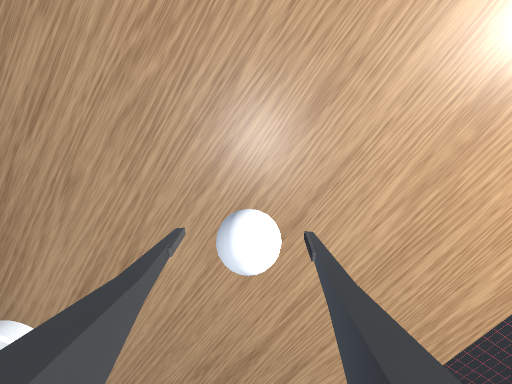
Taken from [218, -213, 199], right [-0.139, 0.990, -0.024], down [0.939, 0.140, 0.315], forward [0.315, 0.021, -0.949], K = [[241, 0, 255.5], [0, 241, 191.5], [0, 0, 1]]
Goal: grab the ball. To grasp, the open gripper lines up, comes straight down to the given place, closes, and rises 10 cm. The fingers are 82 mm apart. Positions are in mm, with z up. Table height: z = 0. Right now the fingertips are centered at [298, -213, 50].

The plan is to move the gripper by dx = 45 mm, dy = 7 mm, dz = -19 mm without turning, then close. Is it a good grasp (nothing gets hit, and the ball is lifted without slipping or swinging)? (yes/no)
no
